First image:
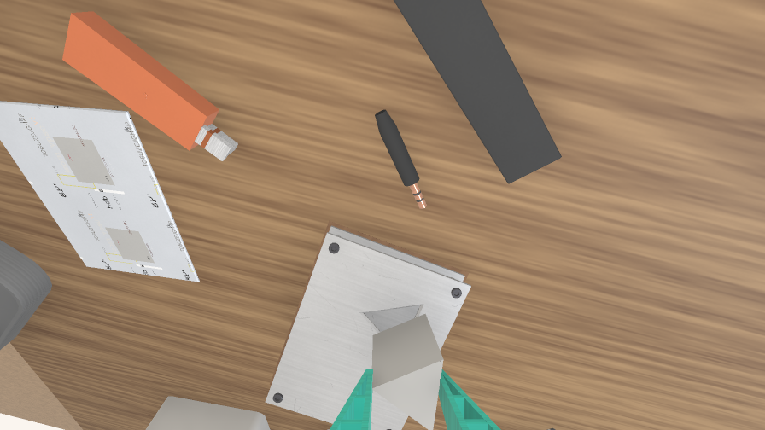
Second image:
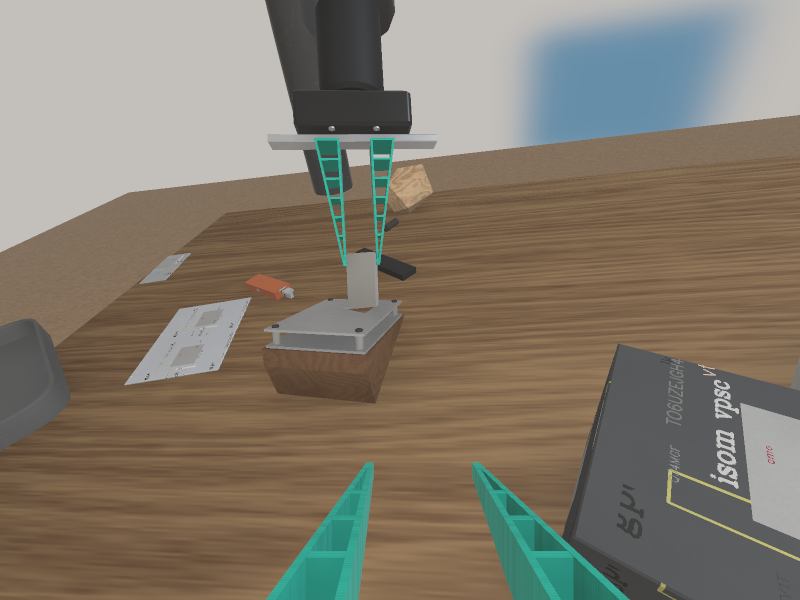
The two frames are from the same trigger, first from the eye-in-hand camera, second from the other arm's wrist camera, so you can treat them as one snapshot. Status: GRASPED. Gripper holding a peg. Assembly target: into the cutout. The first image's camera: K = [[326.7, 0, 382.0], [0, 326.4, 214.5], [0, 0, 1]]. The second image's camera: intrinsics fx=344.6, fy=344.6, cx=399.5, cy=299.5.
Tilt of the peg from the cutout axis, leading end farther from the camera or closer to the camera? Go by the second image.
closer
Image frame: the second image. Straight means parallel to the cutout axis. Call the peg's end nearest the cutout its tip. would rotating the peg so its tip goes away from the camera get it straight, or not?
yes
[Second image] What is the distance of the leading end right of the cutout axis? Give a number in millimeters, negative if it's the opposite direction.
5.3
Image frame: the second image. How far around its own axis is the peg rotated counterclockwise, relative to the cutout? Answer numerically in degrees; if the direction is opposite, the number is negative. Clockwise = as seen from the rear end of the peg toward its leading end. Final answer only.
14
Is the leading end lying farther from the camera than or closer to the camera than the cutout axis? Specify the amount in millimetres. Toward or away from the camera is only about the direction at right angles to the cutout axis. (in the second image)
5.7 mm closer
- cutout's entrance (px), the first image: [394, 325]
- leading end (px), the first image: [405, 339]
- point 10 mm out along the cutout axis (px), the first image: [395, 337]
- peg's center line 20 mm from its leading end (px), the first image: [409, 360]
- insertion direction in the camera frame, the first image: [0.00, -0.22, 0.98]
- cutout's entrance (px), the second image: [361, 308]
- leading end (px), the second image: [367, 306]
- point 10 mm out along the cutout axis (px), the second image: [360, 296]
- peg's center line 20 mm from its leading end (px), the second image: [366, 281]
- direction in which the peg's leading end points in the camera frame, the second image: [0.03, 1.00, 0.07]
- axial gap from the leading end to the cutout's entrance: 2.9 mm
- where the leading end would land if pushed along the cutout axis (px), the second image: [367, 309]
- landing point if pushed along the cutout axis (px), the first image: [404, 335]
